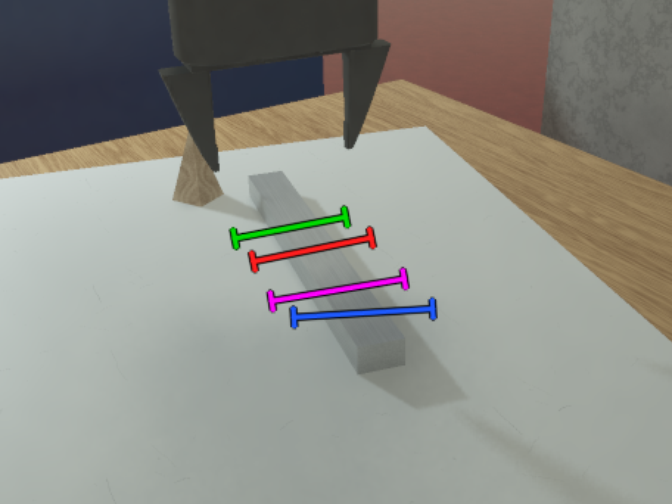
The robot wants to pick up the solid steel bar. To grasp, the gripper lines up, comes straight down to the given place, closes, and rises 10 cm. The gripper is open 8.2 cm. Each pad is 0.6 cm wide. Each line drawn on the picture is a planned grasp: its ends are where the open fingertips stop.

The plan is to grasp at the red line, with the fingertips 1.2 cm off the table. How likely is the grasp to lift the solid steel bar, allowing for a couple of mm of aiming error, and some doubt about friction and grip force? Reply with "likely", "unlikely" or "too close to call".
likely
